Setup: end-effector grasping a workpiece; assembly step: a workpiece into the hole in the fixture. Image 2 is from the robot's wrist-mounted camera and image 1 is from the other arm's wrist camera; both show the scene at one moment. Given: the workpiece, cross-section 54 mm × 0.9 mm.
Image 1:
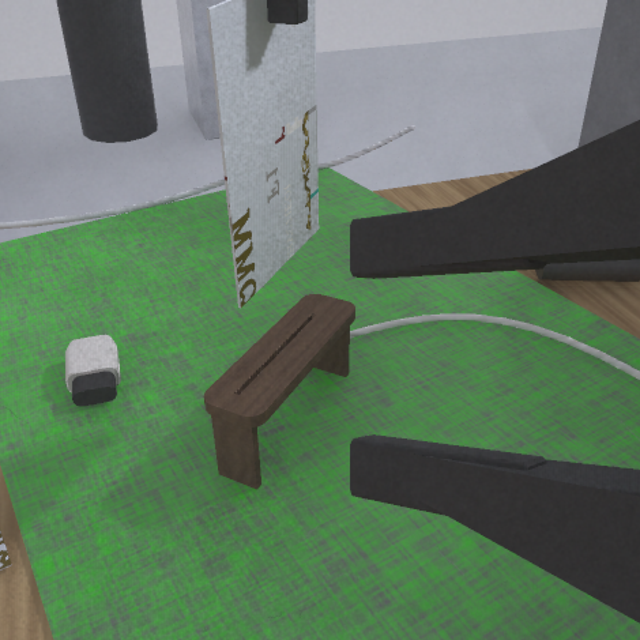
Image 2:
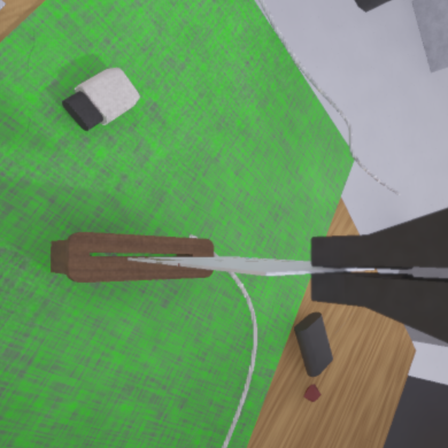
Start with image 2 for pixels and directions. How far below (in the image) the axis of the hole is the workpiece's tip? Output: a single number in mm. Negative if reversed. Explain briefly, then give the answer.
Tip at (188, 258), hole at (147, 254)
Gap along the axis ≈ 33.6 mm
Pushed straight in, it lands at (152, 257)
Its miss has a component of 2.5 px toward the bottom of the picture
Scale that way ≈ 1.93 px/mm
Offset = 2.5 / 1.93 = 1.3 mm
Final answer: 1.3
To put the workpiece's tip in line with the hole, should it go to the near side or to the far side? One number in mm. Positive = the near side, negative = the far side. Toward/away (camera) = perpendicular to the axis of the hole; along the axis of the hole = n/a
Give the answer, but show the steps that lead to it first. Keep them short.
Image 2: tip at (188, 258), hole at (147, 254)
Image 1: tip at (282, 265), hole at (278, 350)
Let g be the gap along the axis, d the offset away from image 2's camera, and s the offset downward in image 2
s ≈ 1.3 mm
In image 2 it looks 17.6 mm out along the axis: 0.45 g + 0.89 d - 0.01 s = 17.6
In image 1 it looks 28.4 mm out along the axis: 0.82 g + 0.49 d - 0.31 s = 28.4
Solving: g = 33.4 mm, d = 2.9 mm
Final answer: 2.9
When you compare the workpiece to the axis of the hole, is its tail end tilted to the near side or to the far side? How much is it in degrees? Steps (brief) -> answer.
Tip at (188, 258)
50 mm back along its center line: (257, 263)
If it were straight, that would be at (264, 259)
The difference has a component of 6.6 px to the near side
At about 2.01 px/mm, that's 6.6 / 2.01 = 3.3 mm
Its tail end leans asin(3.3 / 50) = 4° that way, so its tip points to the far side
Final answer: near side, 4 degrees
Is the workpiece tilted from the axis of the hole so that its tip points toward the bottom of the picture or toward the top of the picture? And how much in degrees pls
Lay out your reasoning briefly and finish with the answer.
Tip at (188, 258)
50 mm back along its center line: (257, 263)
If it were straight, that would be at (264, 259)
The difference has a component of 4.2 px toward the bottom of the picture
At about 2.77 px/mm, that's 4.2 / 2.77 = 1.5 mm
Its tail end leans asin(1.5 / 50) = 2° that way, so its tip points toward the top of the picture
Final answer: up, 2 degrees
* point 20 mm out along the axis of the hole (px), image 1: (276, 303)
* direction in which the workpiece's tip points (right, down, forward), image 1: [0.03, 0.79, 0.61]
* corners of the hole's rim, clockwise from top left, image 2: (91, 252), (191, 254), (191, 256), (91, 255)
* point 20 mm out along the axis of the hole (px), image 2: (167, 255)
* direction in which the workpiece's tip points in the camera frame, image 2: [-0.69, -0.03, 0.72]
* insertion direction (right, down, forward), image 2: [-0.74, 0.00, 0.67]
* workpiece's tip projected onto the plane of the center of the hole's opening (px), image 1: (285, 347)
